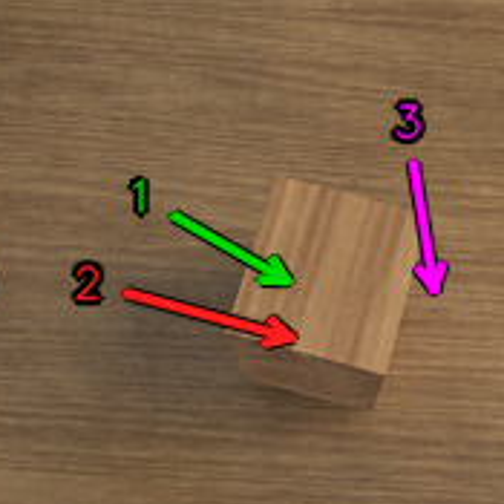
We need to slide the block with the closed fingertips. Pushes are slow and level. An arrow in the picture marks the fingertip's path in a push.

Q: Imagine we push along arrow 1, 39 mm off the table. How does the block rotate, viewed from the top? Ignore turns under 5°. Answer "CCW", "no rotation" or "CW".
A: no rotation
